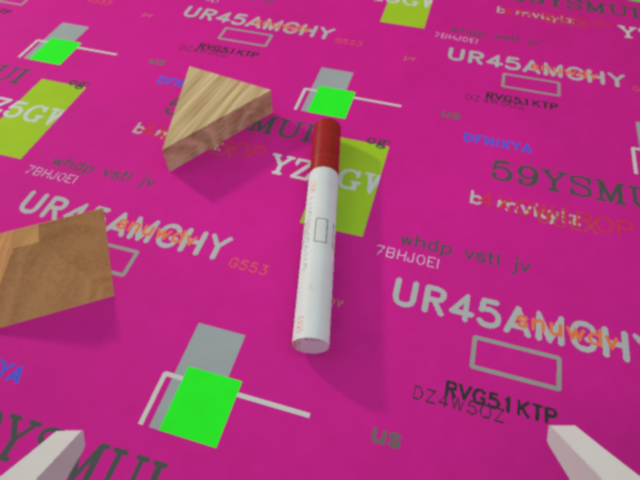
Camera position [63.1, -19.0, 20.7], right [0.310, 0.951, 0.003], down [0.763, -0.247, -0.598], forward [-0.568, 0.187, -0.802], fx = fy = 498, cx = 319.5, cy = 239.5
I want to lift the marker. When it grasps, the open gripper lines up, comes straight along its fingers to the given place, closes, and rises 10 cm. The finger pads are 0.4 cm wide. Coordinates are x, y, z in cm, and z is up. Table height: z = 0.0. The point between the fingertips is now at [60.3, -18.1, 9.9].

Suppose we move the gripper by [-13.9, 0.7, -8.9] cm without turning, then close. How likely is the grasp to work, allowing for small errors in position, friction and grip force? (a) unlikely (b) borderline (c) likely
c

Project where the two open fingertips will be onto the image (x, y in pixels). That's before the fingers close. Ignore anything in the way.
[152, 213] and [340, 212]

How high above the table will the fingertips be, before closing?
1.0 cm

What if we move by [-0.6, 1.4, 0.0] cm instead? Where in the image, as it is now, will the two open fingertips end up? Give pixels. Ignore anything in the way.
[150, 389] and [588, 385]
